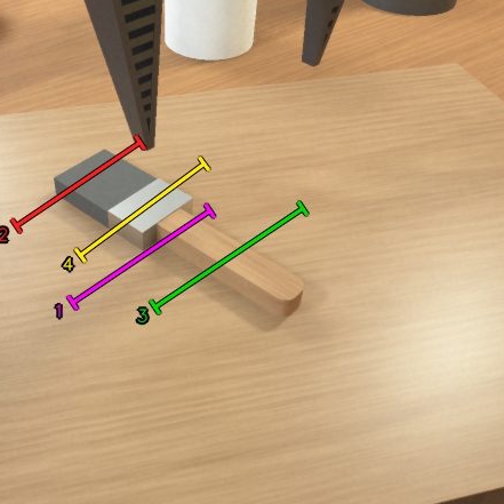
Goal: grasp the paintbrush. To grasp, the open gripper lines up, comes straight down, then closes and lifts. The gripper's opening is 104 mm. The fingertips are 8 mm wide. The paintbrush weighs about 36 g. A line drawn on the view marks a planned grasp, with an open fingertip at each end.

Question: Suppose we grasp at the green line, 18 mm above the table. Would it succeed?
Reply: No
